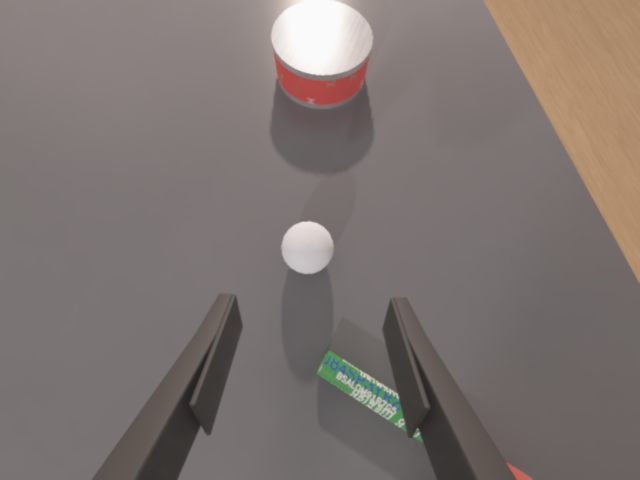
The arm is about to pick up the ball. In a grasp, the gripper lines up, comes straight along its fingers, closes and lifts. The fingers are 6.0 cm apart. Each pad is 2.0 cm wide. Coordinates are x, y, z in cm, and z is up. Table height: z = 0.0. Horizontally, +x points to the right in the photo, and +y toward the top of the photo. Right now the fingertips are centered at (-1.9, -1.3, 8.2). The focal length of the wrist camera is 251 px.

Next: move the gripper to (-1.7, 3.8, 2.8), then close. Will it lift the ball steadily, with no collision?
Yes.

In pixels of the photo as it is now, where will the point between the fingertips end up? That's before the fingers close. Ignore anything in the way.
(316, 232)

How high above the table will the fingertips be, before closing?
2.8 cm

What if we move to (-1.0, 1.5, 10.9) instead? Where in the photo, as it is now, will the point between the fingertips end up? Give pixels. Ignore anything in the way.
(340, 227)

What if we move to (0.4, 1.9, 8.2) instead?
(365, 238)

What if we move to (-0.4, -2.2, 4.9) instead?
(341, 330)

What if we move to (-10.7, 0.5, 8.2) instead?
(105, 267)

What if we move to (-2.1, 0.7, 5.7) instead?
(309, 273)

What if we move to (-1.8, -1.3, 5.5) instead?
(315, 312)

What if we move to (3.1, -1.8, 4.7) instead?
(405, 321)

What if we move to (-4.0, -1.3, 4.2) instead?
(275, 312)
